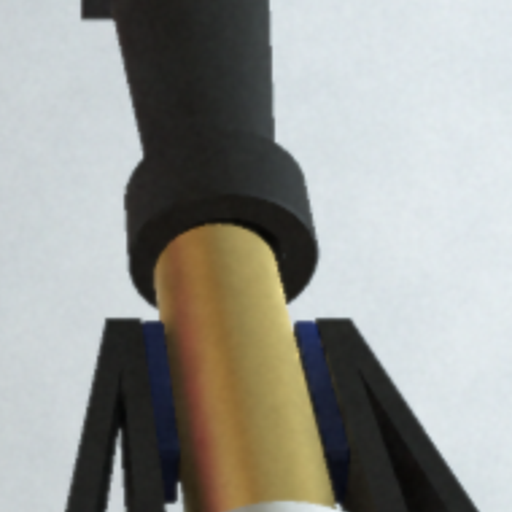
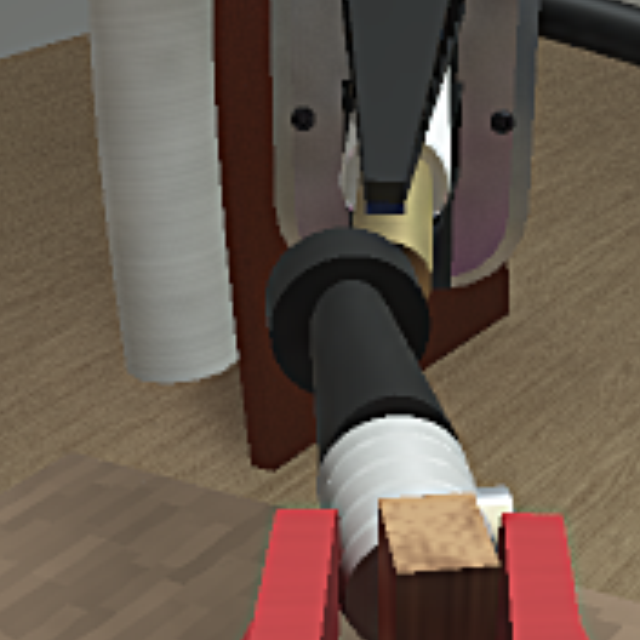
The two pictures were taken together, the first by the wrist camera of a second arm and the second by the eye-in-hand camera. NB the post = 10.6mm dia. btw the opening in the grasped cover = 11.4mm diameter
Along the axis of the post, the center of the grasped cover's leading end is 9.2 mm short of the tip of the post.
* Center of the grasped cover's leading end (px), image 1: (223, 262)
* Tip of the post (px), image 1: (215, 275)
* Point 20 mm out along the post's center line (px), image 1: (193, 156)
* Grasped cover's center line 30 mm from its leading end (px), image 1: (198, 66)
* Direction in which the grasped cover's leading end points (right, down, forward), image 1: [-0.01, 0.62, -0.79]
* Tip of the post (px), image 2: (388, 281)
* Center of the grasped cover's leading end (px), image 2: (341, 297)
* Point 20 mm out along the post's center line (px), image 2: (382, 356)
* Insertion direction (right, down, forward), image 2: [0.02, -0.59, 0.81]
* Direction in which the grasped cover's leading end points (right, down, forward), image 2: [-0.15, -0.58, 0.80]
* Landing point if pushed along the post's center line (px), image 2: (346, 266)
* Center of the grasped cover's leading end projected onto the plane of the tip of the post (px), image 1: (235, 322)
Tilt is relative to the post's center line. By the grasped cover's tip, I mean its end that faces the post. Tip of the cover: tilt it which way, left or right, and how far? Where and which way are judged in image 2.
10° to the right
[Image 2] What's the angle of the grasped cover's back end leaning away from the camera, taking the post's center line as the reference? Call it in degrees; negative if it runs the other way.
-2
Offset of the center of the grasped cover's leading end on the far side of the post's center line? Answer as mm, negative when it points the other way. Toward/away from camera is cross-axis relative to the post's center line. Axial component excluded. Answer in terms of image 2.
-1.5
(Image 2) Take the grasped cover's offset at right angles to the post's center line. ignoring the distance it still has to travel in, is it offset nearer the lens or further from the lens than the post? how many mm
nearer the lens, 1.5 mm
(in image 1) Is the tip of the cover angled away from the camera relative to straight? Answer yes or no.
yes
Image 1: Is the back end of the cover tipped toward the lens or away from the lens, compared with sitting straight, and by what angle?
Toward the lens, 10°
